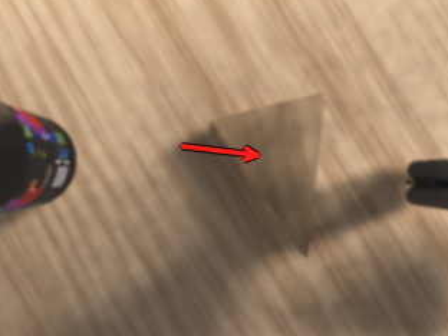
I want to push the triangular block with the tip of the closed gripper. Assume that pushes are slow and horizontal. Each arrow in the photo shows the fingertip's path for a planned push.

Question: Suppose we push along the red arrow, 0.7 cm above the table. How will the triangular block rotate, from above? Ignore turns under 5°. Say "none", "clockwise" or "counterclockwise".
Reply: clockwise
